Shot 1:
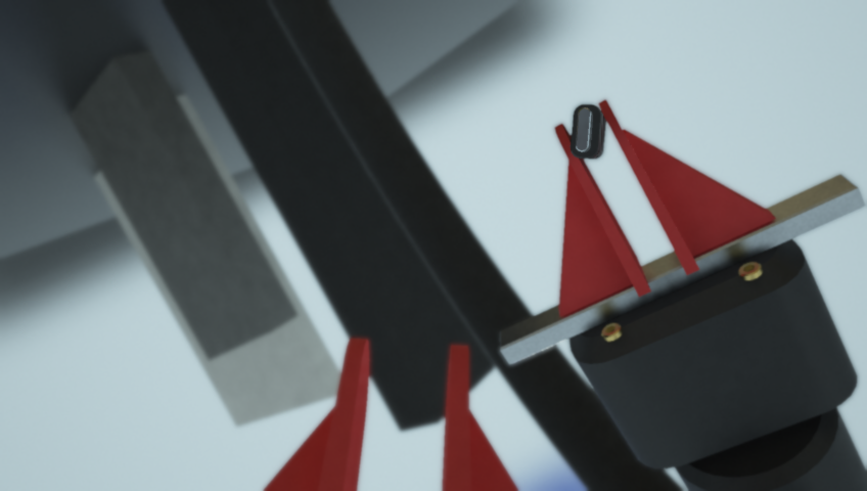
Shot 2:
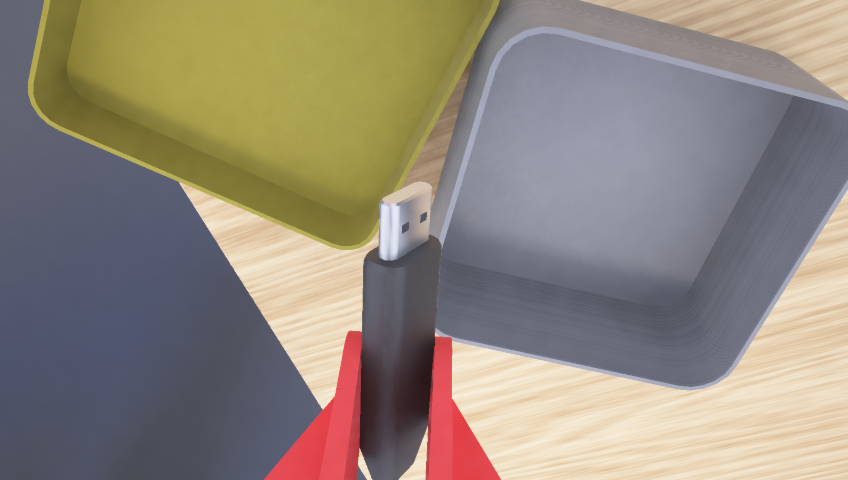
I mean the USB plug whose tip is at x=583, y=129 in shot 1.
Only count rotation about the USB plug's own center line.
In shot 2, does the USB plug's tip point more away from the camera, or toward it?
Toward
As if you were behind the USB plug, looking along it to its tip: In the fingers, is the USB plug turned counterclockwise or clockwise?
Counterclockwise
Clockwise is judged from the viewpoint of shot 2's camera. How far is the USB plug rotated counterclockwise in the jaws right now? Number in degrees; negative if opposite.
-31
